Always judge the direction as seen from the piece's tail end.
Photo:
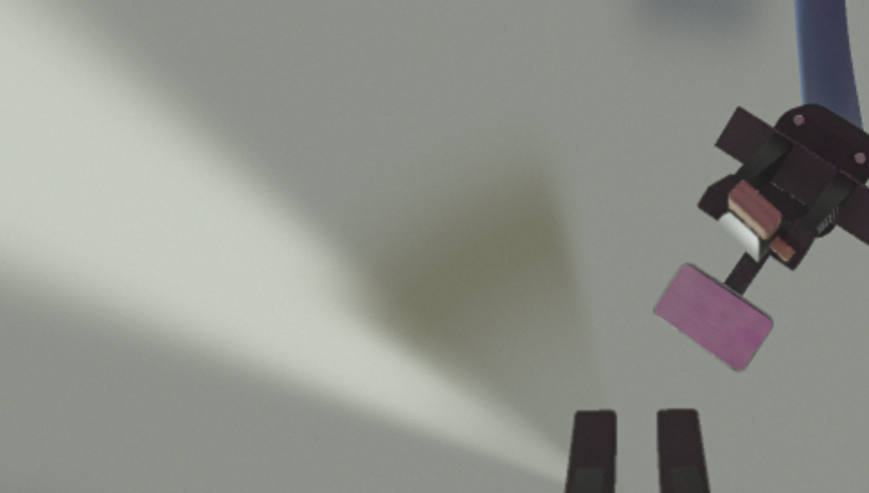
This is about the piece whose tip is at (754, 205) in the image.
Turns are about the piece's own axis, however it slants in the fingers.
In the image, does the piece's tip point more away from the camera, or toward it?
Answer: Toward
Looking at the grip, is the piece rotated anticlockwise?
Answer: Yes
